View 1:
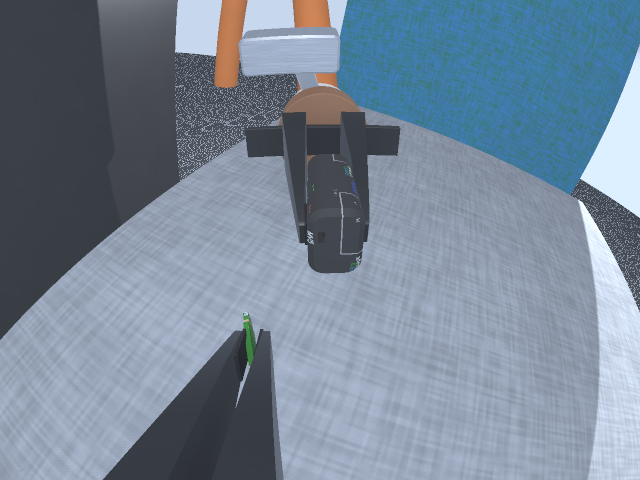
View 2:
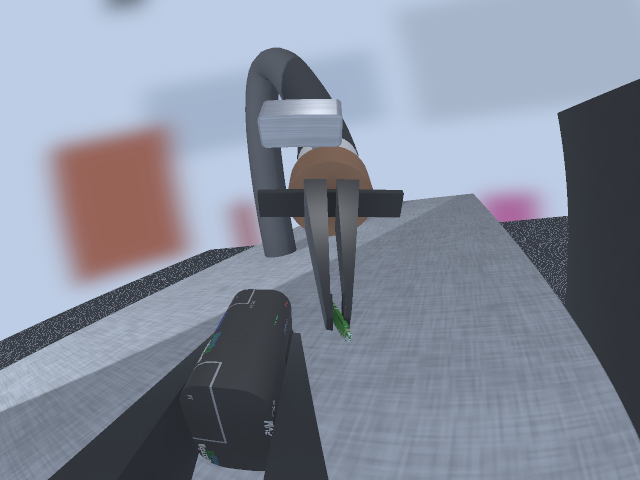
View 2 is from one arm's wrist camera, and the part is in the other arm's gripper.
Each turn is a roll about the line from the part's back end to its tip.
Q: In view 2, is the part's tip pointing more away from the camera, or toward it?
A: toward
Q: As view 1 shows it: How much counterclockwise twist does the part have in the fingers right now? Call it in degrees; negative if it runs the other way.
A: 10
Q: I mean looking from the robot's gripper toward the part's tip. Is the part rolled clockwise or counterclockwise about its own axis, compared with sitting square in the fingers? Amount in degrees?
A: counterclockwise, 10°
